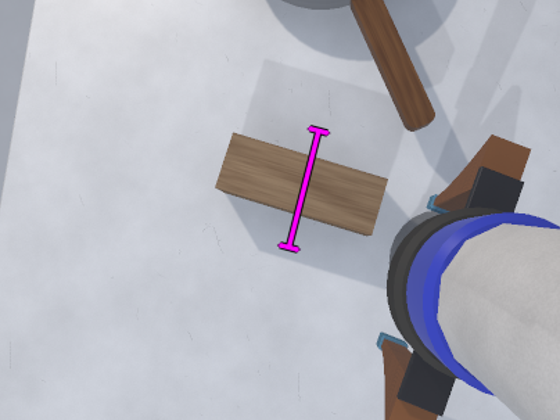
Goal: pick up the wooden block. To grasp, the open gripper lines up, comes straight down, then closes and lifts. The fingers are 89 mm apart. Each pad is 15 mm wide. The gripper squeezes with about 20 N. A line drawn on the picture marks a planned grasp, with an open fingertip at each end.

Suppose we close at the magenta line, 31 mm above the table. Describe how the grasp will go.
It's held firmly, and lifts cleanly.
